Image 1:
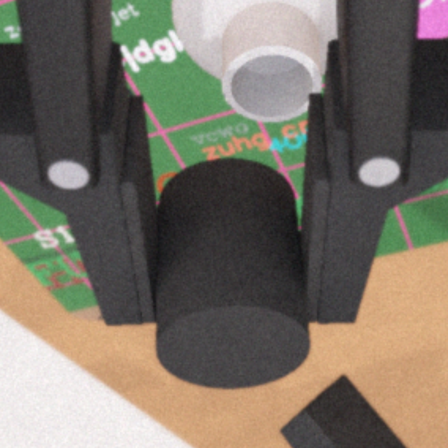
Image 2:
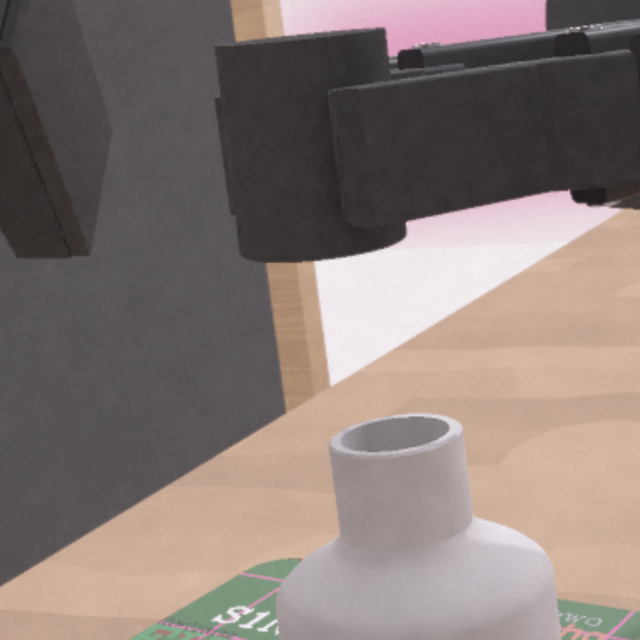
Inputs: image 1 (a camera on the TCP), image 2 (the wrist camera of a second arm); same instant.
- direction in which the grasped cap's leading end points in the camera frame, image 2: [0.10, 0.99, 0.13]
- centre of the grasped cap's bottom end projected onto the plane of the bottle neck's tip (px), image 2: (348, 428)
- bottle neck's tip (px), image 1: (271, 86)
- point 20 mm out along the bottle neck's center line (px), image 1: (274, 172)
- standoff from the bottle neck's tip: 24.7 mm
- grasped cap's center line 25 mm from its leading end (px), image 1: (232, 338)
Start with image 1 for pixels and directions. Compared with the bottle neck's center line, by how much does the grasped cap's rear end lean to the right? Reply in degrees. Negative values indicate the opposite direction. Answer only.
2
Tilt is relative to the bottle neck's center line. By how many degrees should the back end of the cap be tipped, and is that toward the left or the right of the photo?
2°, toward the left.
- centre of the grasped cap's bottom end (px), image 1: (227, 204)
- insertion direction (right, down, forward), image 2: [0.12, 0.99, 0.10]
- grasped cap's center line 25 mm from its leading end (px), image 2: (302, 52)
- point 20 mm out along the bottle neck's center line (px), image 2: (375, 280)
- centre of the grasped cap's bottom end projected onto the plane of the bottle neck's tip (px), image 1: (228, 97)
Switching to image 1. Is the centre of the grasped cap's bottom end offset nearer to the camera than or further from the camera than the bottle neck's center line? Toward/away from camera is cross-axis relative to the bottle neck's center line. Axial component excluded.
further
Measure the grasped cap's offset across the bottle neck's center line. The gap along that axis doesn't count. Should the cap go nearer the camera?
Yes
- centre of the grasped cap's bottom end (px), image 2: (324, 244)
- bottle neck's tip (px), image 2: (395, 433)
